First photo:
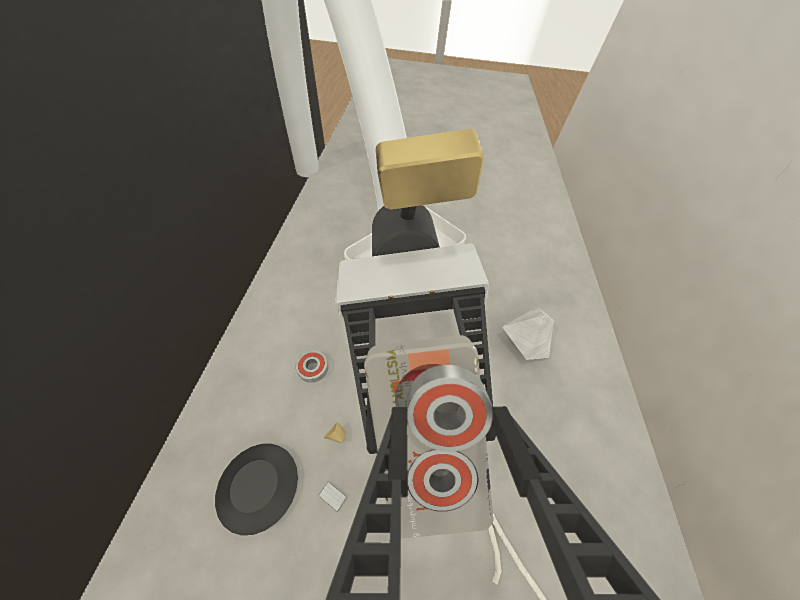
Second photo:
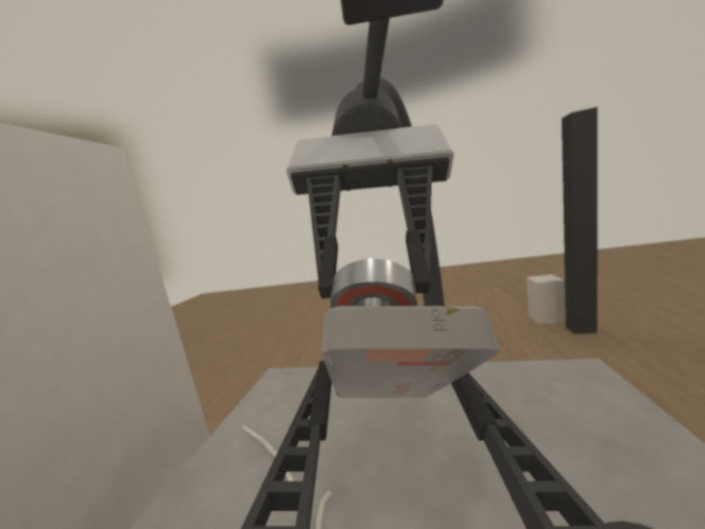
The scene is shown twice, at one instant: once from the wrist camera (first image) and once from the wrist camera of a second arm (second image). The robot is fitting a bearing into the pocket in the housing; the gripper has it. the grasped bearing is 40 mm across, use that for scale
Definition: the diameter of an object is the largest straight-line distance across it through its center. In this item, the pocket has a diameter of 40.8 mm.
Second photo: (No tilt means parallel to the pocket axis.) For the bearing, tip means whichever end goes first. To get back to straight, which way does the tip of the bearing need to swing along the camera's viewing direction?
Away from the camera
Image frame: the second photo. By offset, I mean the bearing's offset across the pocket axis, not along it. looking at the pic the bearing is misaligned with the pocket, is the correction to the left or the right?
to the right
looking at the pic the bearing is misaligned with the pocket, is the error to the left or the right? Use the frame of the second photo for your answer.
to the left
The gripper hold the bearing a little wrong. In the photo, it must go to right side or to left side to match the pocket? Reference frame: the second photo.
Right side
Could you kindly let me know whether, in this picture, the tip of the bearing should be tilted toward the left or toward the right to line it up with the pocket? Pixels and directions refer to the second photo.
The tip should be tilted toward the right.
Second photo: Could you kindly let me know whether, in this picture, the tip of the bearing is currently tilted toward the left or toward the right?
The tip is tilted toward the left.
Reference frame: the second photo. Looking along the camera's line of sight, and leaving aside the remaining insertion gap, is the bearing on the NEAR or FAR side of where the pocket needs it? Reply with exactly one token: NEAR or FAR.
NEAR
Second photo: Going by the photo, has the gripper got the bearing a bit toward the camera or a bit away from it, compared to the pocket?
A bit toward the camera, 4.9 mm.
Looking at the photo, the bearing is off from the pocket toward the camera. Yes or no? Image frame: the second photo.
Yes
